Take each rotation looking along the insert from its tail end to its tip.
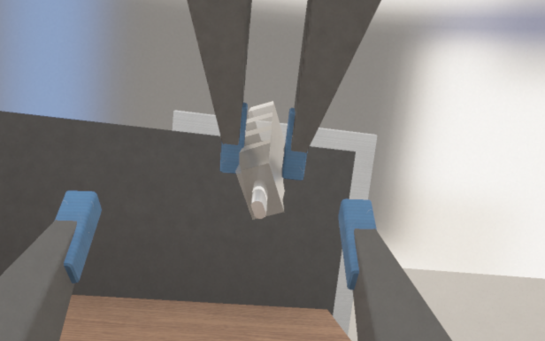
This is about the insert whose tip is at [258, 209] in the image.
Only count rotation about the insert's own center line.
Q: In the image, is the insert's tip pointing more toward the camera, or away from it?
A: Toward

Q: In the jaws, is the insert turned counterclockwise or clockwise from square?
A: Clockwise

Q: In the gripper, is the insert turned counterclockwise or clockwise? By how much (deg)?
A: Clockwise, 22.4 degrees
